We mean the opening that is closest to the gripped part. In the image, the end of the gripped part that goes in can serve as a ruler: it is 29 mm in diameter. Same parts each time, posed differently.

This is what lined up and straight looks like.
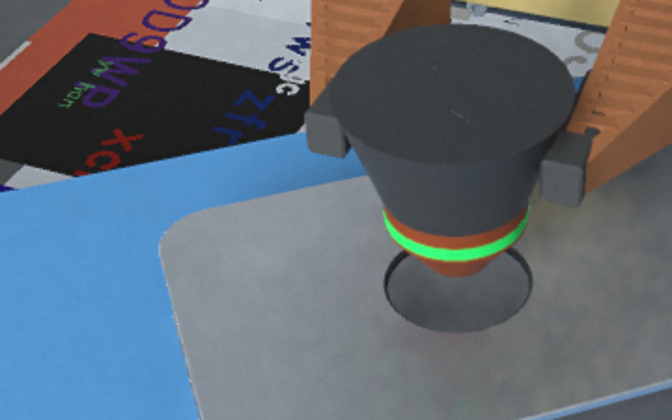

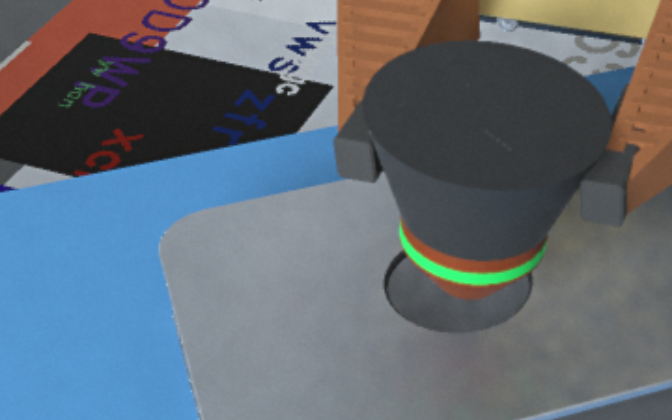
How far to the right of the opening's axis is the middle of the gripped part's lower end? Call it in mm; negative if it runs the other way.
2.0
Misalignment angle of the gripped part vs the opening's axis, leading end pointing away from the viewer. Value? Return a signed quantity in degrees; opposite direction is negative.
0.6
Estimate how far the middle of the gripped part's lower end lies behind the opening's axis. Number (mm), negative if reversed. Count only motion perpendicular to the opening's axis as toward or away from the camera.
-7.8
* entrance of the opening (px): [458, 280]
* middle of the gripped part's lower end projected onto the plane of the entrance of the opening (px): [468, 305]
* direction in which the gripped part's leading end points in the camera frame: [-0.12, 0.73, 0.67]

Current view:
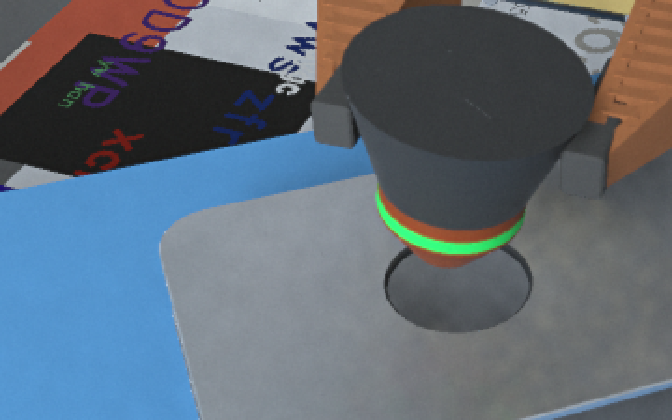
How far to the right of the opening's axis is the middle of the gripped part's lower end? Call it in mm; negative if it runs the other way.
-2.4
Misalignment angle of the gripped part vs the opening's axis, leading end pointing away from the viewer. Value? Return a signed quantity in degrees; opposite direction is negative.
2.7
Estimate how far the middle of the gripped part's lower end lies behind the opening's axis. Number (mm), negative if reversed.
-5.9
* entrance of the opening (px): [458, 280]
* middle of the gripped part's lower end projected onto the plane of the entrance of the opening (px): [447, 300]
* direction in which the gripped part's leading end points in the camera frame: [-0.14, 0.70, 0.70]

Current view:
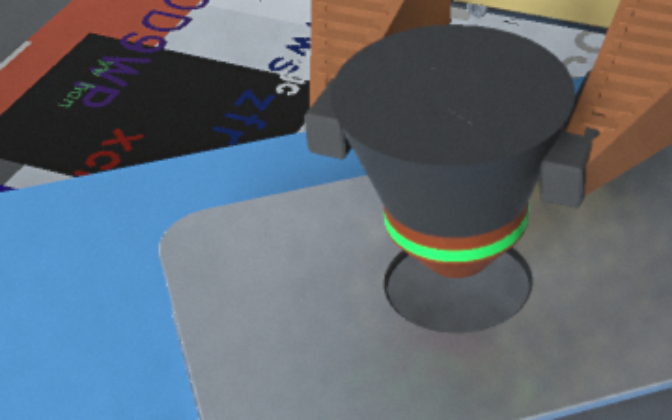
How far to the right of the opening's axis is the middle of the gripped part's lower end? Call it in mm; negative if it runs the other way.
0.0
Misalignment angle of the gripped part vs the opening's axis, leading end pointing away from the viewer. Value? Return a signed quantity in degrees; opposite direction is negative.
0.1
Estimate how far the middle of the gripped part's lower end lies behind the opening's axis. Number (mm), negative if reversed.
-0.1
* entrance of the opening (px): [458, 280]
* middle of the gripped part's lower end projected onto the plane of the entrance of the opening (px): [458, 280]
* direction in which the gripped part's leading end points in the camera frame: [-0.01, 0.74, 0.68]

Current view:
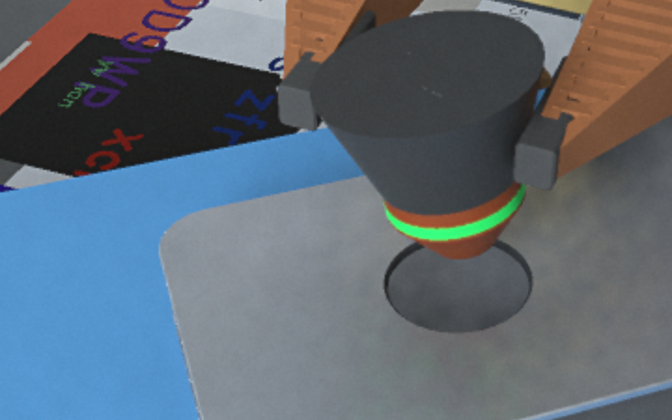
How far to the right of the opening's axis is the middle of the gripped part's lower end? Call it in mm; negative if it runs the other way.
1.7
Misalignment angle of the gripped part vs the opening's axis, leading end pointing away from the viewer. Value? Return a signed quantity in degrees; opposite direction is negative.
-3.4
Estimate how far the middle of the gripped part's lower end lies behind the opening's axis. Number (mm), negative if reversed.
5.1
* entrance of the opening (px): [458, 280]
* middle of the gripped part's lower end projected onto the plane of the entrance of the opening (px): [465, 264]
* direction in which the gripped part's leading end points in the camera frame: [0.15, 0.76, 0.63]

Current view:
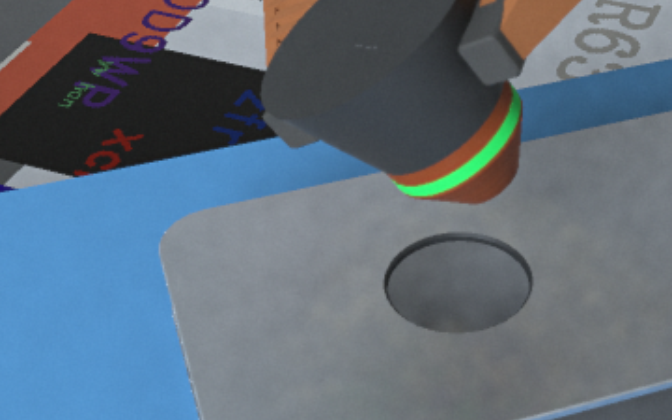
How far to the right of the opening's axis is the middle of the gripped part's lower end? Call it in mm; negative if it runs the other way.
6.8
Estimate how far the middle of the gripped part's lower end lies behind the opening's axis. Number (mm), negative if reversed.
-2.3
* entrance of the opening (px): [458, 280]
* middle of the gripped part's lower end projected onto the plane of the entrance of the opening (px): [491, 287]
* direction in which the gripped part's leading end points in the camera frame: [0.54, 0.62, 0.58]

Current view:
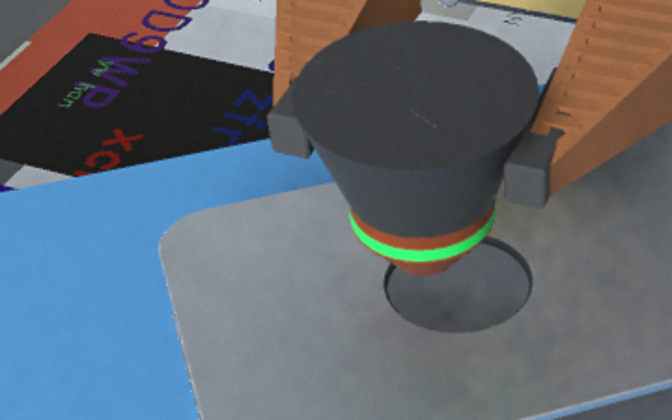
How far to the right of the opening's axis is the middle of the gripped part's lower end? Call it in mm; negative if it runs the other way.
-6.6
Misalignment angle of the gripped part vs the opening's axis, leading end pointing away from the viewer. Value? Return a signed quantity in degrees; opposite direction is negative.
2.0
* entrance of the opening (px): [458, 280]
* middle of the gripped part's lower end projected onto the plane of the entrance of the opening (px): [426, 281]
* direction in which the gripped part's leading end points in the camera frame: [-0.01, 0.71, 0.70]

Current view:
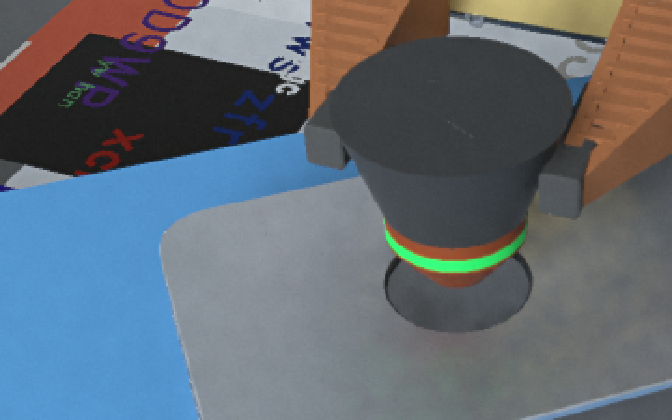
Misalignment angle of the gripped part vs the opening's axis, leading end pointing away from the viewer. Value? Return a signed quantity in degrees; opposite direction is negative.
-0.2
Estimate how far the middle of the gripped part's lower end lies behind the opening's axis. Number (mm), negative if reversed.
-0.3
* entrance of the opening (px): [458, 280]
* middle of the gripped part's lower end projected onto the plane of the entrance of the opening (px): [458, 281]
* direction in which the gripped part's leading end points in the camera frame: [-0.01, 0.74, 0.67]
